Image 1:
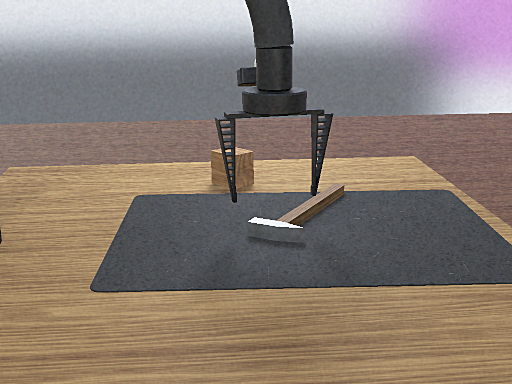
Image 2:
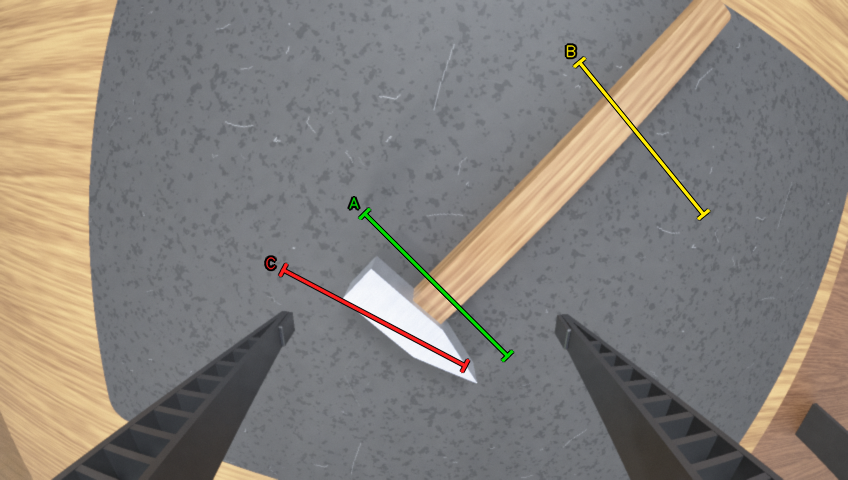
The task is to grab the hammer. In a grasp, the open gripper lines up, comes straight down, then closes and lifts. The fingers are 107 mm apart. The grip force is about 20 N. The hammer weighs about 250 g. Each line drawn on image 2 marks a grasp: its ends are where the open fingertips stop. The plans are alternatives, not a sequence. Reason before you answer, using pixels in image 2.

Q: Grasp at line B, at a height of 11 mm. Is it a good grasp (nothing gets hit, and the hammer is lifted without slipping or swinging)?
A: Open fingertips: (579, 62) and (703, 214)
Way in: clear.
The fingers overlap it by 4 mm from their tips.
Width at the pads: 19 mm
Once gripped, the pads press on it about 10° from head-on.
Weight: about 250 g
Center of mass: (437, 291), 128 mm horizontally from the middle of where it's gripped
That's more twist than the pads can resist.
Answer: No.

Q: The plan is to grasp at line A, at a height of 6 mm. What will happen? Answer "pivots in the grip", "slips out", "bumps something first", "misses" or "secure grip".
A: Open fingertips: (364, 213) and (507, 355)
Way in: clear.
The fingers overlap it by 9 mm from their tips.
Width at the pads: 18 mm
Once gripped, the pads press on it head-on.
Weight: about 250 g
Center of mass: (437, 291), 3 mm horizontally from the middle of where it's gripped
The pads can hold that.
Answer: secure grip
